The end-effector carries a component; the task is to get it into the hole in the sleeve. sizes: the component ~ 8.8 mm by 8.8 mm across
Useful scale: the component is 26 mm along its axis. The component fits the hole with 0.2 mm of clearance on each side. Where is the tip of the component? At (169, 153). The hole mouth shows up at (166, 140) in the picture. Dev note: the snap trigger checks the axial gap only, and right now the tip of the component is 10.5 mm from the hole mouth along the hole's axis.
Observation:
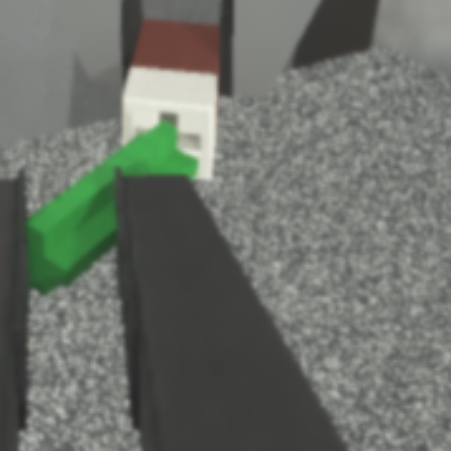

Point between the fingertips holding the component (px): (71, 213)
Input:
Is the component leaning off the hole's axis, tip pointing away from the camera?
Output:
No
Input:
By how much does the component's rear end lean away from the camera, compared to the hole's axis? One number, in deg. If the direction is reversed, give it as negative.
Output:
3
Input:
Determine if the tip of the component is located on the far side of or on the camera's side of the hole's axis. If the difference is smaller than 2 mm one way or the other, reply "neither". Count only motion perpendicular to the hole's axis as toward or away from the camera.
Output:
Camera's side
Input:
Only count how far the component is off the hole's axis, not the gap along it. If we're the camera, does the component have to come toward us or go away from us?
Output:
away from us
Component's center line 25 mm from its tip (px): (42, 255)
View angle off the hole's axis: 37 degrees
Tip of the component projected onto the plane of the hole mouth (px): (177, 106)
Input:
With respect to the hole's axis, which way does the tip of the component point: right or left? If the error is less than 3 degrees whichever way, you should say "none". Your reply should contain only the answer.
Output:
Right
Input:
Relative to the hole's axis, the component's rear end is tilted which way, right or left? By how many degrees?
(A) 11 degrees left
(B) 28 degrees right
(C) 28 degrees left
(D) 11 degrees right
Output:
C
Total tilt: 29 degrees
